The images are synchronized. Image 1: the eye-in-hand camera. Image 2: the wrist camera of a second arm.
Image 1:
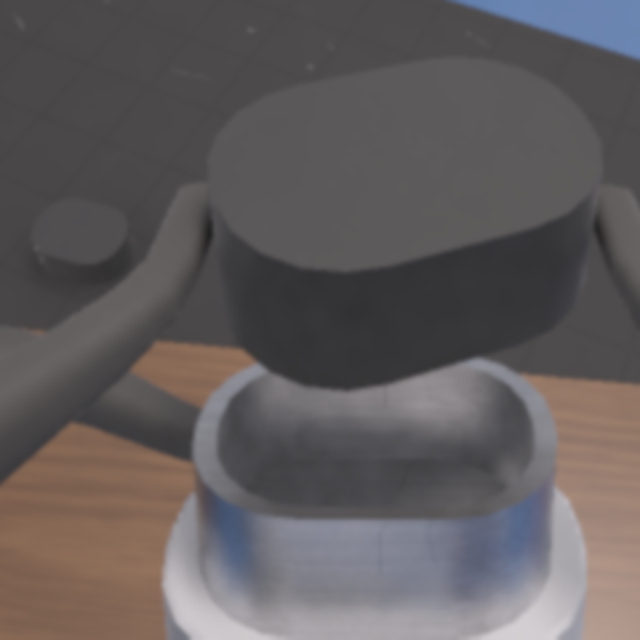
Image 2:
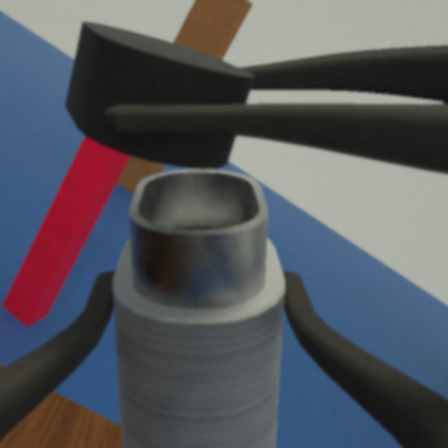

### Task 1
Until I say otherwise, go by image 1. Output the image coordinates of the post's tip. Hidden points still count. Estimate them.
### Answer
[376, 426]

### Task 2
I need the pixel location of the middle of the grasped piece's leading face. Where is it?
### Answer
[403, 265]

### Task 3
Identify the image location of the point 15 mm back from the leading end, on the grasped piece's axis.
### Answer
[406, 169]

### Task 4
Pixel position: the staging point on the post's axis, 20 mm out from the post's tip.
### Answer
[375, 268]

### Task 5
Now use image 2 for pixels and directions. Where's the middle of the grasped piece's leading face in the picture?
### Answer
[143, 131]

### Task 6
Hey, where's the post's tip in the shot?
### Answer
[198, 196]

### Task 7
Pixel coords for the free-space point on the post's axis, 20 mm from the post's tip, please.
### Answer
[198, 103]

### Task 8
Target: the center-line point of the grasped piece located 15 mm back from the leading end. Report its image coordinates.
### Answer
[161, 61]

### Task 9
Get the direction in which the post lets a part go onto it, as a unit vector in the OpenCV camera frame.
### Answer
[0.00, 0.95, 0.32]

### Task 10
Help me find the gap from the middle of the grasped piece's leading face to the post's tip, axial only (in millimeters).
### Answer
14 mm

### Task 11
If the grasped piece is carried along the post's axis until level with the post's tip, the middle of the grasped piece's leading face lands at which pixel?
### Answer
[145, 192]

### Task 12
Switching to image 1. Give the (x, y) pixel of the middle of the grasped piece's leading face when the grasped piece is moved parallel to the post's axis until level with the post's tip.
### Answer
[403, 364]

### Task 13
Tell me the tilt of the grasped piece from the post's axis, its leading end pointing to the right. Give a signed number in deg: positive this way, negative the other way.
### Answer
-1

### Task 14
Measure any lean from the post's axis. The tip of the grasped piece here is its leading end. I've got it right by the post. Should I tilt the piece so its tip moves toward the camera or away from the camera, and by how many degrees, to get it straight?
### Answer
Tip toward the camera, 16°

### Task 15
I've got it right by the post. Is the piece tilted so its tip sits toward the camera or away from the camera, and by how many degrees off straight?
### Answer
Tip away from the camera, 16°

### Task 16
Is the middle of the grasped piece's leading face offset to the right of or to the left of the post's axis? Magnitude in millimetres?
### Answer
right, 3 mm

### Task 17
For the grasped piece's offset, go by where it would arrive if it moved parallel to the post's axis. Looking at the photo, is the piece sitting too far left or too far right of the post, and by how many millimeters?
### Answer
Too far right, 3 mm

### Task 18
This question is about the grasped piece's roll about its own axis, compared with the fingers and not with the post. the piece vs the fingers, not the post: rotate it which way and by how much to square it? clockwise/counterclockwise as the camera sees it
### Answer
clockwise, 21°

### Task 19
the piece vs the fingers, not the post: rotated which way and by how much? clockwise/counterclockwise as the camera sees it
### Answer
counterclockwise, 21°

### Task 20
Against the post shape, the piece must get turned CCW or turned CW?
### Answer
CW

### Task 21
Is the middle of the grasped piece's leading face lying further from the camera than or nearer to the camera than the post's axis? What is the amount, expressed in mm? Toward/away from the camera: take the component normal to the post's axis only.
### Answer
further, 12 mm

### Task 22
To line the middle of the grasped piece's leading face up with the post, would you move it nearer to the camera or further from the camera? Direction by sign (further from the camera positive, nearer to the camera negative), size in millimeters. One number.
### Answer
-12
